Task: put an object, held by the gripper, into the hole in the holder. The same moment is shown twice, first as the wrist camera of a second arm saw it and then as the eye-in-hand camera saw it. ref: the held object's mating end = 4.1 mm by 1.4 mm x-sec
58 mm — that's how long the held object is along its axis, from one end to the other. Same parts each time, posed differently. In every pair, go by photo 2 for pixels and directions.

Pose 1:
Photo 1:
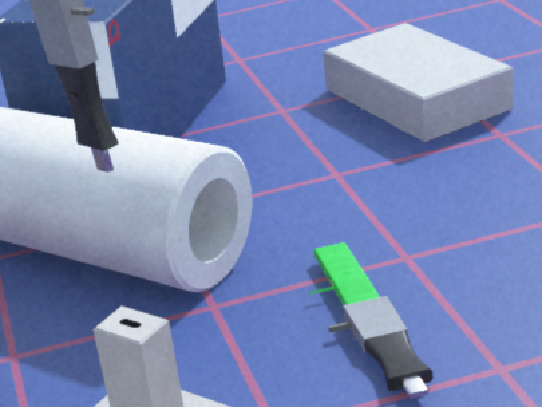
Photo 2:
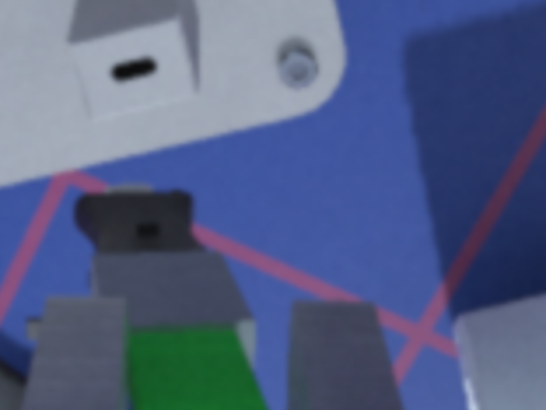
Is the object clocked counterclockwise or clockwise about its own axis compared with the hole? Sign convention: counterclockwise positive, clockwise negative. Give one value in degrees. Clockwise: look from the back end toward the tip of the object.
-15
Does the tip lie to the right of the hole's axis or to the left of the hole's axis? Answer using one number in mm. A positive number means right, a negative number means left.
1
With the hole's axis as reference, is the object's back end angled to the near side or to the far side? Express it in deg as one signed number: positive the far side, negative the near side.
-2
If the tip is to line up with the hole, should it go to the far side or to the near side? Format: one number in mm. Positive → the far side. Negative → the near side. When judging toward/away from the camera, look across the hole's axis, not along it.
-1
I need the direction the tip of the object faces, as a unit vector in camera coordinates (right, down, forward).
[-0.15, -0.39, 0.91]

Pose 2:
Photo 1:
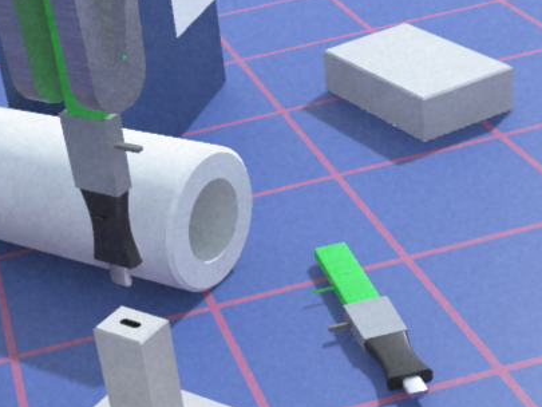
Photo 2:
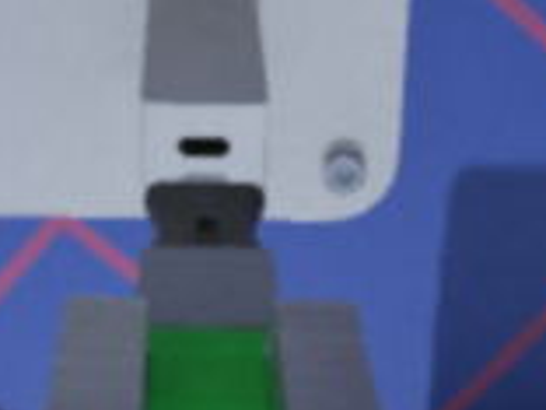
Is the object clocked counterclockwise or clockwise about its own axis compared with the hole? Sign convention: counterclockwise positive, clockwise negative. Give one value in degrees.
0
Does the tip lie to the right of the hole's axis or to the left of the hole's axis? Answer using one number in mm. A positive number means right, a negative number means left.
0
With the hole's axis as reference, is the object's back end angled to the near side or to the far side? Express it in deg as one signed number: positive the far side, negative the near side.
0
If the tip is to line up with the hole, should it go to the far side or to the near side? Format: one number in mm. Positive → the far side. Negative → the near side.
0
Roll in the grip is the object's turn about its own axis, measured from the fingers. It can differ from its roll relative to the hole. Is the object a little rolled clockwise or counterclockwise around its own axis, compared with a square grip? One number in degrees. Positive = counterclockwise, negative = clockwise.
0
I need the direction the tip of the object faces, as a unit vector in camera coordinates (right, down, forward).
[-0.01, -0.42, 0.91]
